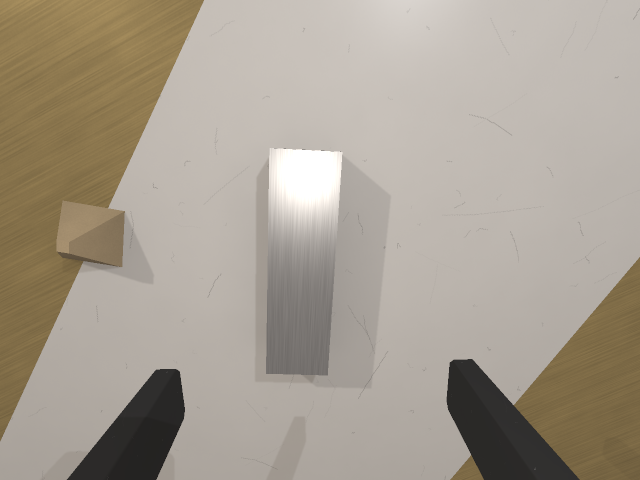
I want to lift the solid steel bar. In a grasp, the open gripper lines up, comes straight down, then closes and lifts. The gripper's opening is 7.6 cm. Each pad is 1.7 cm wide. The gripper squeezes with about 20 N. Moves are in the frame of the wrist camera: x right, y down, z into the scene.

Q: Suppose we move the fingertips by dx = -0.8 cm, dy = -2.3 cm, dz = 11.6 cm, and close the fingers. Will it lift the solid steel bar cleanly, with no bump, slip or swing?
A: Yes.
